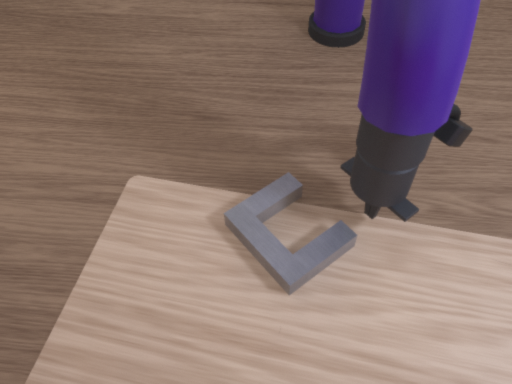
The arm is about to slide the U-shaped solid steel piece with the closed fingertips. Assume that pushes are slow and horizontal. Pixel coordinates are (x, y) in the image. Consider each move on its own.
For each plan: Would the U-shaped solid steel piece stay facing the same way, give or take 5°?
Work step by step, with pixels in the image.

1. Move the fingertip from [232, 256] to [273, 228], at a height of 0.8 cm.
Center of mass: [282, 233]
Looking along the push, its line passes 1.3 cm left of the center of mass.
Pushing on the left turns it clockwise.
Answer: No.

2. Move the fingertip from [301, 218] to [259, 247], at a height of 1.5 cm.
Center of mass: [282, 233]
The line of the push goes through the center of mass.
That leaves almost no lever to turn it.
Answer: Yes.

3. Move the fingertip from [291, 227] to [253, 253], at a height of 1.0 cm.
Center of mass: [282, 233]
Looking along the push, its line passes 0.1 cm right of the center of mass.
That leaves almost no lever to turn it.
Answer: Yes.
